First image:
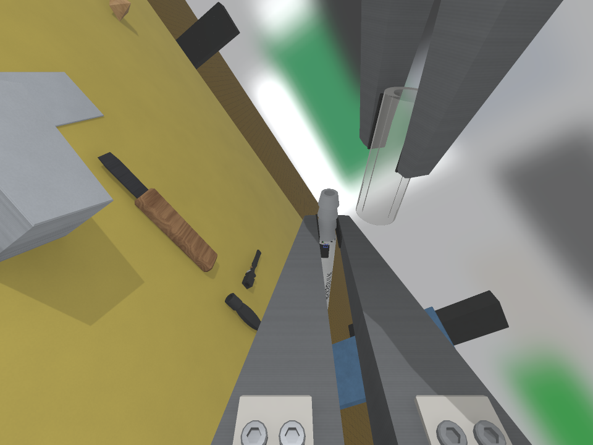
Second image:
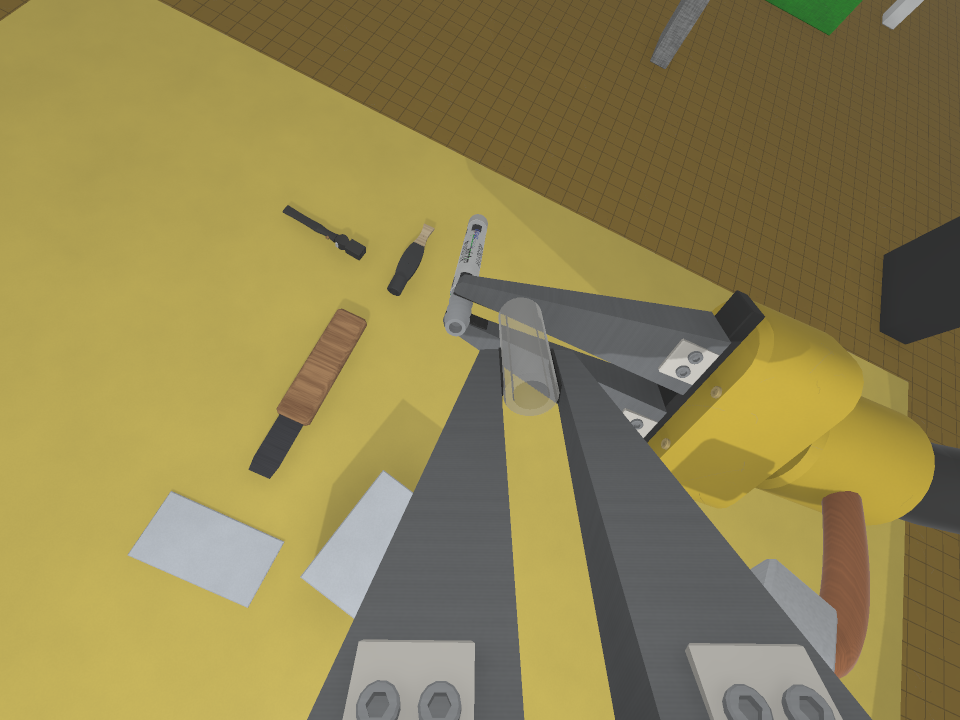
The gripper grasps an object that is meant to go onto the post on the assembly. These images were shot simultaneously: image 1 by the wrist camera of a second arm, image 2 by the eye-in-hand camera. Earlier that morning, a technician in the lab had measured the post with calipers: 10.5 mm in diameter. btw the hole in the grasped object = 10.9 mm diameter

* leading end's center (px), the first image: (375, 212)
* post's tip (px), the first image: (329, 192)
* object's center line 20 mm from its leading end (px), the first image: (388, 170)
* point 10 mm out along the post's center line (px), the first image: (331, 174)
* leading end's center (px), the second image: (520, 316)
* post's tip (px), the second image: (455, 327)
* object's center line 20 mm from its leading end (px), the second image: (524, 345)
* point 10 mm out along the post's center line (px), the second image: (452, 341)
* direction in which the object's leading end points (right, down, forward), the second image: [0.00, -0.58, 0.81]
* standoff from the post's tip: 3.1 mm
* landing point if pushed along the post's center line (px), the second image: (520, 312)
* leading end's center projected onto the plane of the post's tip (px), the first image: (374, 218)
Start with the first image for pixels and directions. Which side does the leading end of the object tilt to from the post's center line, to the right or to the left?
left
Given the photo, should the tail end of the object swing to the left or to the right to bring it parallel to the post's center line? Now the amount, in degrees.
left, 3°
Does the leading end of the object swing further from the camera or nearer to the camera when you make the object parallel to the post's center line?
nearer
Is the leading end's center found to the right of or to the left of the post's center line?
right
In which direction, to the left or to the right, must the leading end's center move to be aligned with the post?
left
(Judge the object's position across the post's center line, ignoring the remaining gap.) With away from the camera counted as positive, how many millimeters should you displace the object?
16.1 mm
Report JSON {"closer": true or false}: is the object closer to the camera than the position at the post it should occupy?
{"closer": true}
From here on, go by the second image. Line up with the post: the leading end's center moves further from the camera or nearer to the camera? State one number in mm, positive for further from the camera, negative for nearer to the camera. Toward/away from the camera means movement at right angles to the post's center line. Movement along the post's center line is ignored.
+10.4
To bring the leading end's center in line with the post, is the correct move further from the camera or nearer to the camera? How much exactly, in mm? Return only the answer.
further, 10.4 mm
